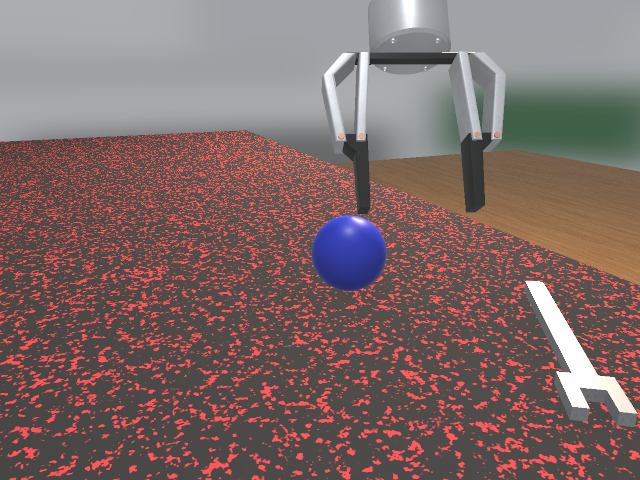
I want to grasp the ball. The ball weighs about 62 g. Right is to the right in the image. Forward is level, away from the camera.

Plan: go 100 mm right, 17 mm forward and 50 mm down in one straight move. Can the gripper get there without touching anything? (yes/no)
yes
